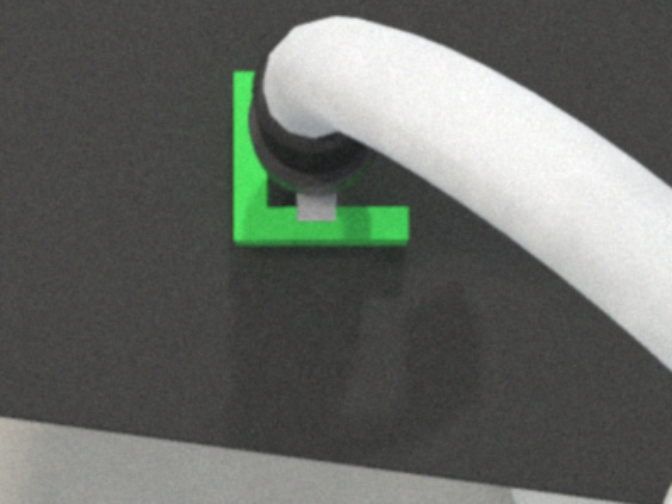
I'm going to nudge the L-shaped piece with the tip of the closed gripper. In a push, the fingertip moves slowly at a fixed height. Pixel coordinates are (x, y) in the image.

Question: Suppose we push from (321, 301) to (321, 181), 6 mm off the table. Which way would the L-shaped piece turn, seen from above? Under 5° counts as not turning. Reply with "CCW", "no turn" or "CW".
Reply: CCW

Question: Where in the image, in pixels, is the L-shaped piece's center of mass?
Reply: (290, 190)
